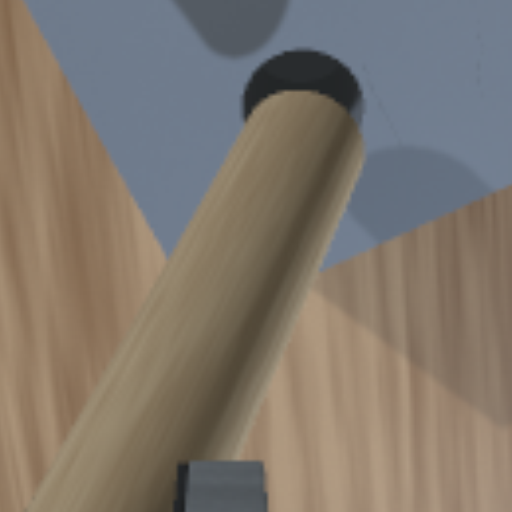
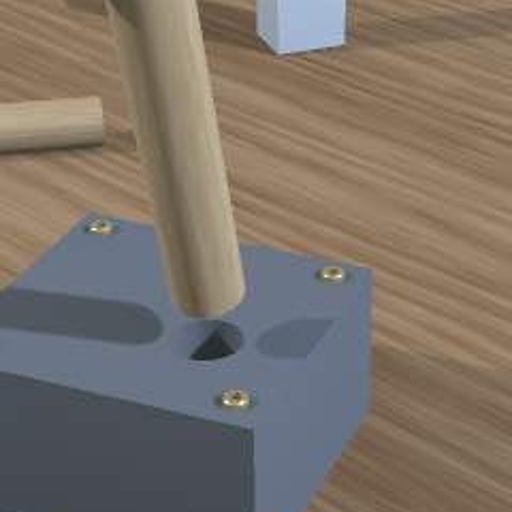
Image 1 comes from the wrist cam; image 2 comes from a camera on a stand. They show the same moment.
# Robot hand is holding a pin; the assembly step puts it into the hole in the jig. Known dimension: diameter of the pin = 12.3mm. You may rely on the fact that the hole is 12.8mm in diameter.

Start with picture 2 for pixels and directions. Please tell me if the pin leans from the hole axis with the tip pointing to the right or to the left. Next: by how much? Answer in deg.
right, 6.5°

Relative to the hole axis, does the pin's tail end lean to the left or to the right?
left

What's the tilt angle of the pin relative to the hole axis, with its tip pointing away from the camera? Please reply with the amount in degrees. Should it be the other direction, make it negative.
13.2

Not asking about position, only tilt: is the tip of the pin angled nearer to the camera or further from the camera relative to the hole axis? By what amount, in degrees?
further, 13.2°

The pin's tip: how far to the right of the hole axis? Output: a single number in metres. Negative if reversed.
0.0005

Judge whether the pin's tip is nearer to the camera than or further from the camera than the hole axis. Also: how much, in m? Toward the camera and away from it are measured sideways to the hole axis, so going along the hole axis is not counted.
nearer, 0.0006 m

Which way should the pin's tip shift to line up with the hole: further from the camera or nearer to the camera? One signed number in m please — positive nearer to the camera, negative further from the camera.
-0.0006
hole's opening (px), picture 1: [302, 107]
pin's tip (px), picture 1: [303, 146]
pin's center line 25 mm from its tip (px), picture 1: [241, 271]
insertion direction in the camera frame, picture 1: [0.00, -0.30, 0.95]
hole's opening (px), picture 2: [206, 339]
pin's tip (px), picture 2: [207, 291]
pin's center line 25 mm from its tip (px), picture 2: [185, 176]
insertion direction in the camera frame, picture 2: [-0.02, 0.88, 0.48]
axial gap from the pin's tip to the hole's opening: 0.0097 m
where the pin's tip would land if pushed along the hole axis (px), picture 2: [209, 341]
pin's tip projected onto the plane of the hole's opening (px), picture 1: [303, 114]
